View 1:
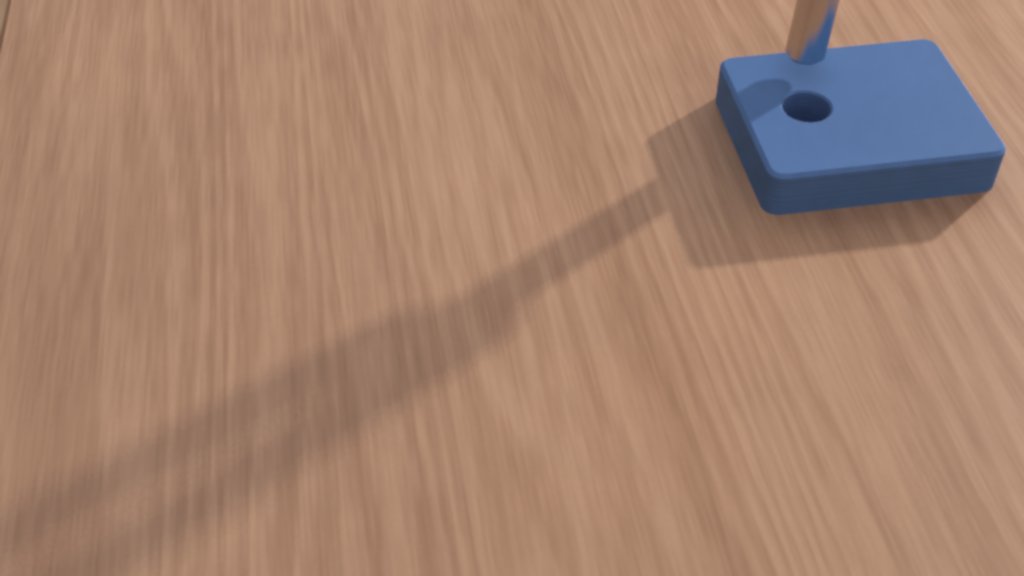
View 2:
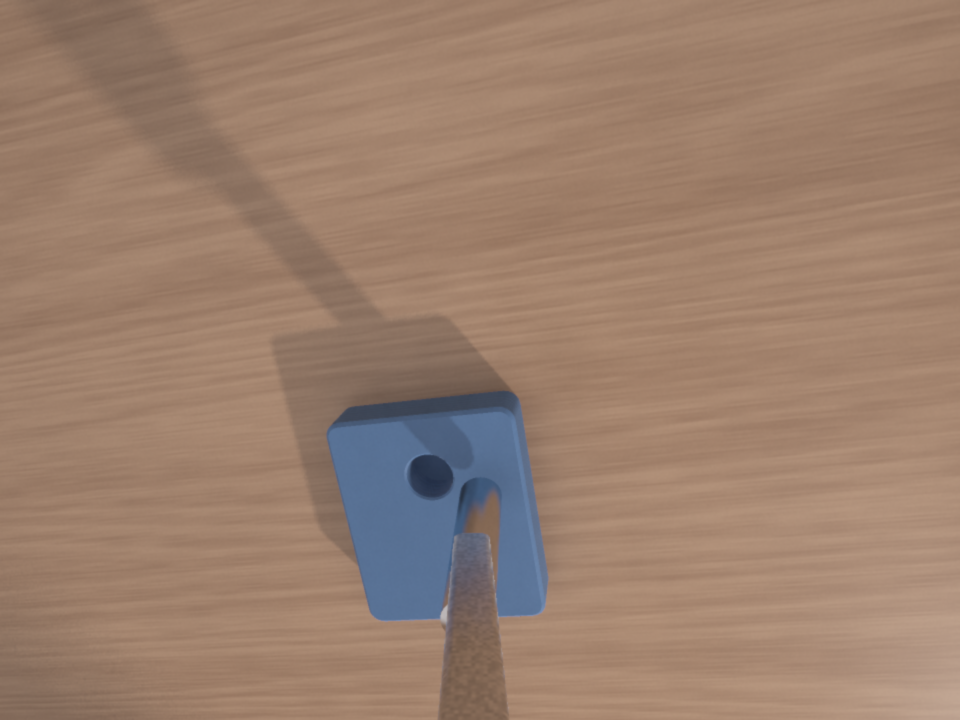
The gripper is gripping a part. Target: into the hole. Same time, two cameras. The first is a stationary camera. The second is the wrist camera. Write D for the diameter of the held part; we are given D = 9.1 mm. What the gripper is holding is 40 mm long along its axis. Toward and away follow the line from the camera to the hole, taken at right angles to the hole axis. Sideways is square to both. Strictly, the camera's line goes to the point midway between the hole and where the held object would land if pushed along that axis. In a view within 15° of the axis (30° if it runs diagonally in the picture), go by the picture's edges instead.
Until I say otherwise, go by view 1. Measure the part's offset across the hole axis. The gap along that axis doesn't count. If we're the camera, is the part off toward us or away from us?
away from us
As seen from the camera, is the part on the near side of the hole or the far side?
far
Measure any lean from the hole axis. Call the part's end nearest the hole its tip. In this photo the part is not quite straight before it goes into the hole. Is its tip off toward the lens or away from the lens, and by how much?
Toward the lens, 7°
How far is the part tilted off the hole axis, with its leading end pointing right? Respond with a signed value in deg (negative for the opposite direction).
-3
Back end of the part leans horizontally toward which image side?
Right
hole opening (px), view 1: (806, 106)
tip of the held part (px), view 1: (803, 57)
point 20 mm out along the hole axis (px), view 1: (822, 29)
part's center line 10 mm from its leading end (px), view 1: (813, 17)
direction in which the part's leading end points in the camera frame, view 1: [-0.07, 0.76, 0.65]
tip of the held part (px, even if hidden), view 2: (481, 492)
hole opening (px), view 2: (429, 477)
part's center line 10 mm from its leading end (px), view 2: (478, 519)
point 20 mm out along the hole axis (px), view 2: (406, 523)
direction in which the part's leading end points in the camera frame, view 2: [0.06, -0.37, 0.93]
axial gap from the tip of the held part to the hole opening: 4.1 mm
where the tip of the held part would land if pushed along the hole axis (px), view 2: (484, 483)
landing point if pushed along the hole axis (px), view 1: (801, 72)
